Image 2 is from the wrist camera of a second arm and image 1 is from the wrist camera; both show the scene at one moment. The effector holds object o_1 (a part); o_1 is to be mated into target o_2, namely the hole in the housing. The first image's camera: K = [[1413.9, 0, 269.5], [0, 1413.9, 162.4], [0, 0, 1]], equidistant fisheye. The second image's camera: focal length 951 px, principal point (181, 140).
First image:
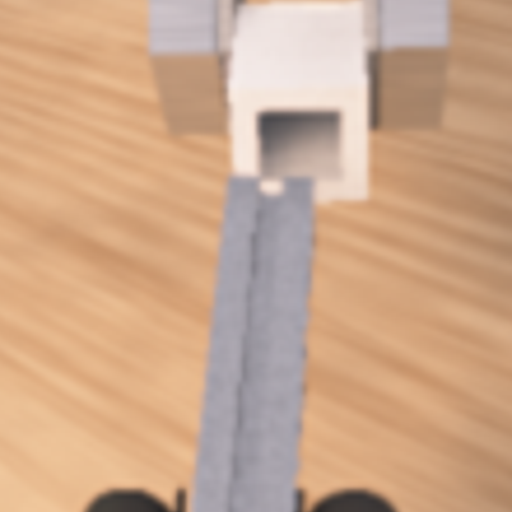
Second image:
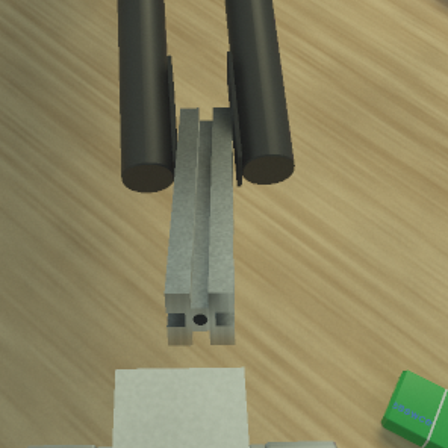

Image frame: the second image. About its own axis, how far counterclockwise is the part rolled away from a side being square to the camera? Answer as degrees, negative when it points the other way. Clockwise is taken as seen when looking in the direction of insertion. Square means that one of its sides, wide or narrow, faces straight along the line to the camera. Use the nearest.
-4

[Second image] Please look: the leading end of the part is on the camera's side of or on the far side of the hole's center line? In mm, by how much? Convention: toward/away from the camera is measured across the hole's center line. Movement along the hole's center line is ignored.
camera's side, 0.1 mm

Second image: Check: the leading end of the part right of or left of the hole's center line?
right

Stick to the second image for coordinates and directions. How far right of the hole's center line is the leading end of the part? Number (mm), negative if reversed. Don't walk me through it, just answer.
3.1

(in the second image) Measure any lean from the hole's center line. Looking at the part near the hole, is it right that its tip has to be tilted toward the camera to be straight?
No

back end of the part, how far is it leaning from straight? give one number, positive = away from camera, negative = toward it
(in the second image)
+16°

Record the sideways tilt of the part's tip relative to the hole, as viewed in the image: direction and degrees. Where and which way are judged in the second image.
Left, 3°

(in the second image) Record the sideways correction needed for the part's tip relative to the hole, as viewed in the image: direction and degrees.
Right, 3°

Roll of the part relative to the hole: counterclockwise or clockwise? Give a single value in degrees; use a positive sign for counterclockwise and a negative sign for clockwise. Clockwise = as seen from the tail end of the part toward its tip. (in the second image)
-3

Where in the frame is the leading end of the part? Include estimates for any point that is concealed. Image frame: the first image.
(272, 204)

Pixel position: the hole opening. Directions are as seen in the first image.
(300, 146)

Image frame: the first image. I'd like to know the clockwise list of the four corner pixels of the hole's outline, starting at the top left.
(255, 110), (341, 108), (343, 180), (259, 182)

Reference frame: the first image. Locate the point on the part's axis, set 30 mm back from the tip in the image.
(253, 426)

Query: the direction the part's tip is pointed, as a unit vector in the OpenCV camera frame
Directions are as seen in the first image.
[0.07, -0.75, 0.66]

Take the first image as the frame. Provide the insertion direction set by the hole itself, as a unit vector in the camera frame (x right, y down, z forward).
[0.03, -0.54, 0.84]

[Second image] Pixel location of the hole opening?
(180, 400)

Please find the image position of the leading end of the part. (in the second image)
(200, 319)

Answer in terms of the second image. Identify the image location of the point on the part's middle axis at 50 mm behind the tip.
(206, 144)

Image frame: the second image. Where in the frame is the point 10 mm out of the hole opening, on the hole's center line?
(179, 337)

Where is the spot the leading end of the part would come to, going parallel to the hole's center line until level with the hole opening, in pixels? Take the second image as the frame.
(202, 399)

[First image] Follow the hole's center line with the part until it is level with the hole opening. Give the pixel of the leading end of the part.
(275, 145)

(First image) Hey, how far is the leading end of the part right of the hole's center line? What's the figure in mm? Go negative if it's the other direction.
-3.1

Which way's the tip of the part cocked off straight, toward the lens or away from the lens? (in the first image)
Toward
